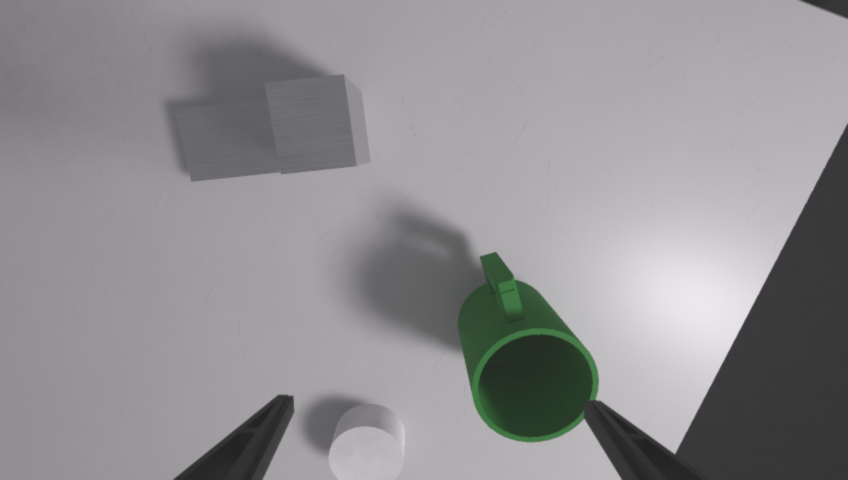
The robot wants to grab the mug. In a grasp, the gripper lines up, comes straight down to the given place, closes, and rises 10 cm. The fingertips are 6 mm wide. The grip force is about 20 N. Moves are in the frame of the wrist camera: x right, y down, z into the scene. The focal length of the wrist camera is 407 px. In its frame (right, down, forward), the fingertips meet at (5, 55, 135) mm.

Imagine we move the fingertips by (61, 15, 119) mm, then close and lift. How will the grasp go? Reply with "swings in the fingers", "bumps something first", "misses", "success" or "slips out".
success
